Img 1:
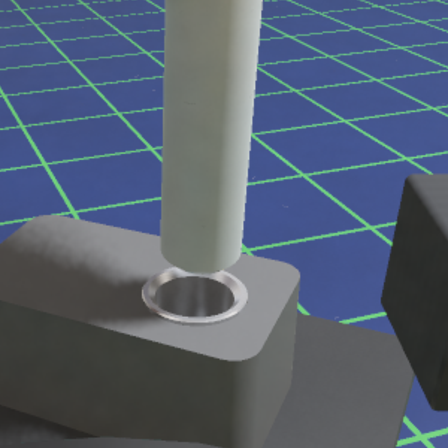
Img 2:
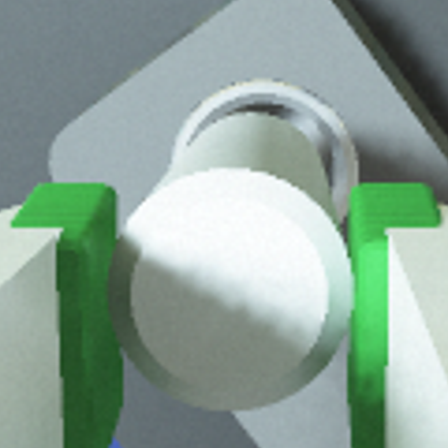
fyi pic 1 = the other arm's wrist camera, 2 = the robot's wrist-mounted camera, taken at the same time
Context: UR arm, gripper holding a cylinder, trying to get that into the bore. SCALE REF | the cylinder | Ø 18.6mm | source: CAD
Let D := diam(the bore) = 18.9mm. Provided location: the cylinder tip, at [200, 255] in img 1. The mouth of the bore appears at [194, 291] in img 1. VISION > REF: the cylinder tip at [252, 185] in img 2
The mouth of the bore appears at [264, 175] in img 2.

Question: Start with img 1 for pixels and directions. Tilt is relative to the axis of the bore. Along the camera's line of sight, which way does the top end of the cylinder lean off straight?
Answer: Toward the camera
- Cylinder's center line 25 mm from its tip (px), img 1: [205, 161]
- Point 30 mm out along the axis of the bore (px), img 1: [196, 176]
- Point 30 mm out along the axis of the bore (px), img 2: [248, 229]
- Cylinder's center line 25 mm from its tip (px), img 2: [247, 209]
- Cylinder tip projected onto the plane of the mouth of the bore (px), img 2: [257, 169]
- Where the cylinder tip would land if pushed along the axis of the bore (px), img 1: [199, 291]
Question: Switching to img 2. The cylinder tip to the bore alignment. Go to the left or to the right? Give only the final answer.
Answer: Right
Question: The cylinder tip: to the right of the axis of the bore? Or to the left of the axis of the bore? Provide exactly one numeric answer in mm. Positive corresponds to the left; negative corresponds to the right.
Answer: +0.9
